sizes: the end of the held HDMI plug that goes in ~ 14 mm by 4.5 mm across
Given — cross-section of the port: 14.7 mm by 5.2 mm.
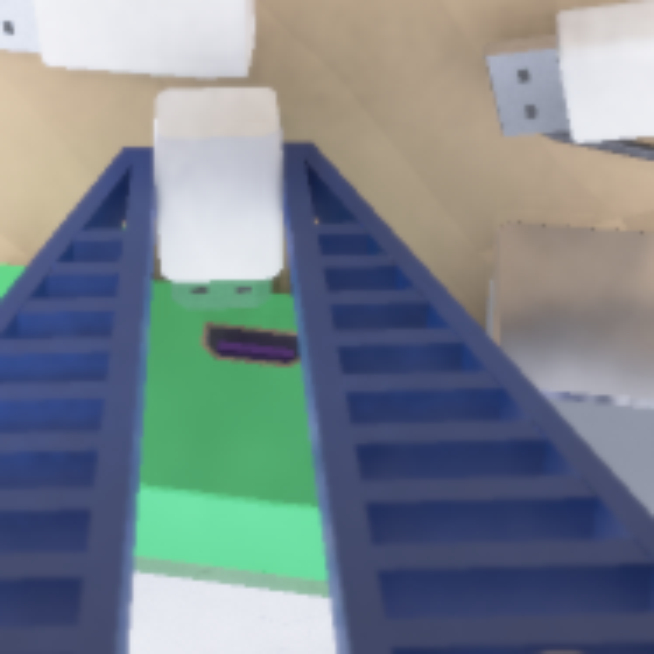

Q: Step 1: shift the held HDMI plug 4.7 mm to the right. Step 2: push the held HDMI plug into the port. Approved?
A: No. Roll the held HDMI plug 10° clockwise, as seen from its tail end. Then make that move, and guide it straight in.
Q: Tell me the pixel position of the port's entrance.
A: (255, 345)
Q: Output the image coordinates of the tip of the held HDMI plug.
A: (221, 297)
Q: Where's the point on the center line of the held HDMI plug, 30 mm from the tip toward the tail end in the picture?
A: (217, 145)
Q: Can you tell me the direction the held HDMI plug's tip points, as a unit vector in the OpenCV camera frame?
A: [0.03, 0.73, 0.68]
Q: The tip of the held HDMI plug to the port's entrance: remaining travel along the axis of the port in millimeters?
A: 11.7 mm
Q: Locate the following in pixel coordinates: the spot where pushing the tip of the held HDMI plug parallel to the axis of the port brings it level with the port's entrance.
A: (223, 348)
